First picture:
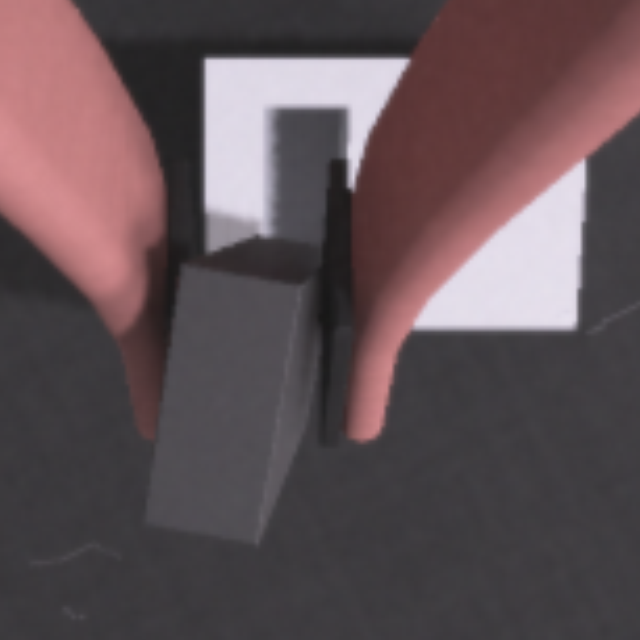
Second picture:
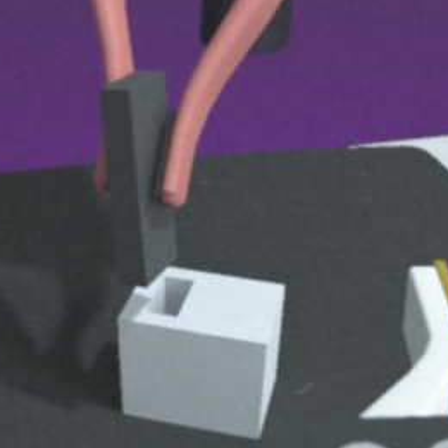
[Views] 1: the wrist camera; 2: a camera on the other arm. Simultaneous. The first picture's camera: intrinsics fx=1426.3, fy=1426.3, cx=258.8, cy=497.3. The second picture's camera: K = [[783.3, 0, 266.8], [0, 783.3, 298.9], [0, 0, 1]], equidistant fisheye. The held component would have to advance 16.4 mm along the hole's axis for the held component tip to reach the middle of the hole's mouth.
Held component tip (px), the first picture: (283, 329)
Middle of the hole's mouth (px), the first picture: (304, 197)
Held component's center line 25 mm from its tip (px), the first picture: (260, 356)
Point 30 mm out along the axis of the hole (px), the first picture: (314, 222)
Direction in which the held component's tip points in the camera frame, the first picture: [0.10, -0.22, 0.97]
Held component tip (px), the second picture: (148, 271)
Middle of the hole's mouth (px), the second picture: (170, 295)
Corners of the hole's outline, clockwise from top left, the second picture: (164, 275), (194, 280), (177, 317), (145, 311)
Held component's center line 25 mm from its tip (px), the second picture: (141, 188)
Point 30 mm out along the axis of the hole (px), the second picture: (171, 209)
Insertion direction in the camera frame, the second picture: [-0.07, 0.82, 0.57]
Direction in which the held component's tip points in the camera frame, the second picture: [0.01, 0.87, 0.50]
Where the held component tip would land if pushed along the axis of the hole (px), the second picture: (149, 318)
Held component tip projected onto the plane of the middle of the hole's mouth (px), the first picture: (281, 306)
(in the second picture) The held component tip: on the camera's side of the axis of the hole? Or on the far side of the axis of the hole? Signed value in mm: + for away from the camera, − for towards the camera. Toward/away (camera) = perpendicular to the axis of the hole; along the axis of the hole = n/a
-11.5
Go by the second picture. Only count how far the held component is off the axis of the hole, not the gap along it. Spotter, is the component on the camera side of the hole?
Yes
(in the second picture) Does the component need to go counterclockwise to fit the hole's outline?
Yes
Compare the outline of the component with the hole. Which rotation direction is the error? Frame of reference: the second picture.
Clockwise
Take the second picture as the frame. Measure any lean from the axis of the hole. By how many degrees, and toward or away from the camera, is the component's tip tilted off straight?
5 degrees, toward the camera.
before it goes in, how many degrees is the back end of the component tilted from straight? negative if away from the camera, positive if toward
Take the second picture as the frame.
-5°
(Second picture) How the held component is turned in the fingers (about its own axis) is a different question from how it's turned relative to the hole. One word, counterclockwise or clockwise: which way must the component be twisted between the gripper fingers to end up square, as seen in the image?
counterclockwise
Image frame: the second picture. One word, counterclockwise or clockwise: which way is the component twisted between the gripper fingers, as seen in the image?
clockwise
